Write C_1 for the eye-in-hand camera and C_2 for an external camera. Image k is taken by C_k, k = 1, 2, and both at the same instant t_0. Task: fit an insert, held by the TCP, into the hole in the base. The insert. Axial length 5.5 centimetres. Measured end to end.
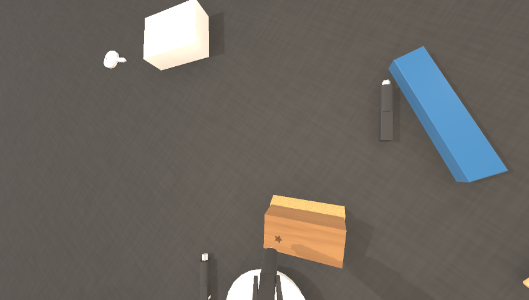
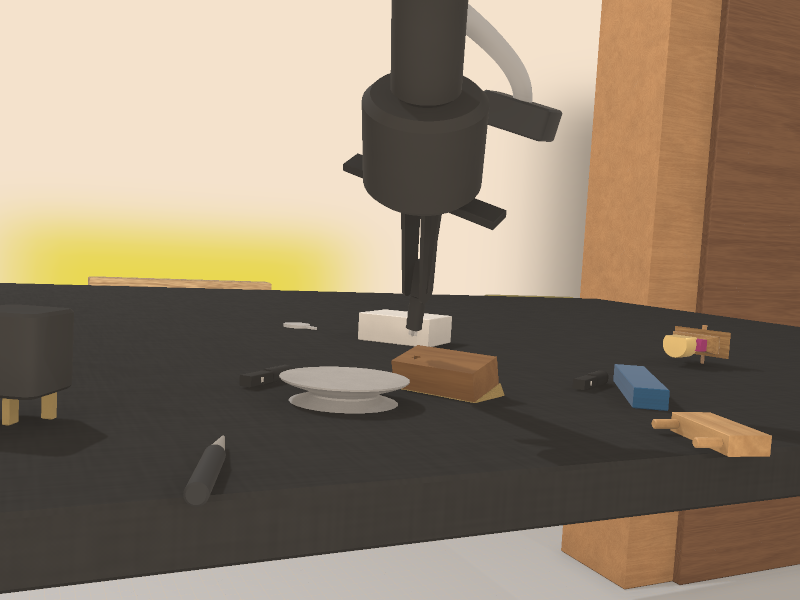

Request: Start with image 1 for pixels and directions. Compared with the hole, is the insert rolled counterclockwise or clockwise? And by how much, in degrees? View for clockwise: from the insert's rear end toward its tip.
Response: Hard to tell from this view: probably between 14° clockwise and 18° counterclockwise. A closer look or another angle would help.
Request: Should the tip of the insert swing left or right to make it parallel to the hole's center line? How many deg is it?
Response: Right, 11°
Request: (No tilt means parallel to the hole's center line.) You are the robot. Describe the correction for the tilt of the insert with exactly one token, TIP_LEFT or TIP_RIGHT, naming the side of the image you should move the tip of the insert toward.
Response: TIP_RIGHT
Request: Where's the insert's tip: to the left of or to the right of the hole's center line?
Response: Left
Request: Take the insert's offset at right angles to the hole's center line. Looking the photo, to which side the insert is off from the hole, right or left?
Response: Left
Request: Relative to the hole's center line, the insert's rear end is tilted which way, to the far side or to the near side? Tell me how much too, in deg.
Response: Near side, 8°
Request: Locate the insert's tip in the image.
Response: (271, 250)
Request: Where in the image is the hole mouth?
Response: (278, 239)
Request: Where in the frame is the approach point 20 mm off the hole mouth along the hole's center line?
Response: (271, 255)
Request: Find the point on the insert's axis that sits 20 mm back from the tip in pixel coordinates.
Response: (269, 268)
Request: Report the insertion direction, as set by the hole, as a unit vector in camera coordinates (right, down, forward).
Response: [0.32, -0.15, 0.94]
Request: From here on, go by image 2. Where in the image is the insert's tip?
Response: (412, 334)
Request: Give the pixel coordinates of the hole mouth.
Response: (416, 357)
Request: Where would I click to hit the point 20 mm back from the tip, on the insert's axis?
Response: (416, 308)
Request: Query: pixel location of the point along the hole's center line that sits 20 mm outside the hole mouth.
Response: (413, 330)
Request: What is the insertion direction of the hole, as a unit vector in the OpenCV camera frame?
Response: [0.10, 0.95, 0.29]
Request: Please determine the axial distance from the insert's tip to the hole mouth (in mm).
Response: 16.1 mm
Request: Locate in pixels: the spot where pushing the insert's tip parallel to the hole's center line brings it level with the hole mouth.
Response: (415, 356)
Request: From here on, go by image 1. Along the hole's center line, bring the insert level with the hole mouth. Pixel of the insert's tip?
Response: (276, 237)
